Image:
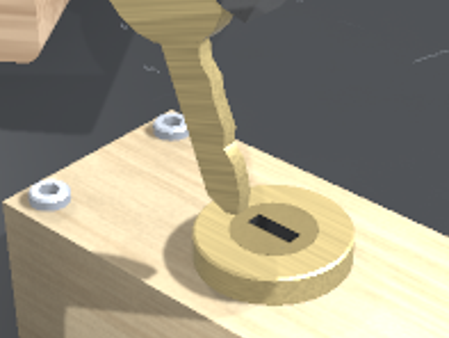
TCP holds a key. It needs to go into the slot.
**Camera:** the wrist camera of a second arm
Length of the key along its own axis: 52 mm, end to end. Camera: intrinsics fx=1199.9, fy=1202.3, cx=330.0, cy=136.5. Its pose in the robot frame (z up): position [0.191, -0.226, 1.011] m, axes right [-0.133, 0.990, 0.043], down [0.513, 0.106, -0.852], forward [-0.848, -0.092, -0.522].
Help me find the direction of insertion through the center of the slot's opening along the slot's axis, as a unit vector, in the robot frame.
[0.00, 0.00, -1.00]
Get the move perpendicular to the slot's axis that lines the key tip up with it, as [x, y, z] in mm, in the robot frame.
[-7.6, 4.4, 0.0]
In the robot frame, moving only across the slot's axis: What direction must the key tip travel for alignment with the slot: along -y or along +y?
+y
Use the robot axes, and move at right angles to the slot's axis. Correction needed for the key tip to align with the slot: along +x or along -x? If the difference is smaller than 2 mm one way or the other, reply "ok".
-x
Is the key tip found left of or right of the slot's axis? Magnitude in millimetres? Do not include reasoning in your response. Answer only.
6 mm left
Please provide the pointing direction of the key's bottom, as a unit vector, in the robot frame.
[0.14, 0.30, -0.94]
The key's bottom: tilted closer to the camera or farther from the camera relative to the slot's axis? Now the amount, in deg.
11° closer
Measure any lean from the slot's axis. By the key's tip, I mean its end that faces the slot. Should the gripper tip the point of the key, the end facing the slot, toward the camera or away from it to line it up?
Away from it
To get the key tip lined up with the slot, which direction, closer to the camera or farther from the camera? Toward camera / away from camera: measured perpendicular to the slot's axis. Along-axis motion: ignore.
Farther
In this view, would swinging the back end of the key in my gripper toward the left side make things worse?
Yes
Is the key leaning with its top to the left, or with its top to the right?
Top to the left
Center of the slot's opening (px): x=273, y=228
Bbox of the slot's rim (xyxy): [246, 213, 301, 243]
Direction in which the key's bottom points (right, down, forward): [0.24, 0.91, 0.35]
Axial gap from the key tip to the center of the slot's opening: 8 mm
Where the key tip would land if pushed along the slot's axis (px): x=236, y=254
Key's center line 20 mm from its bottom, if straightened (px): x=237, y=93
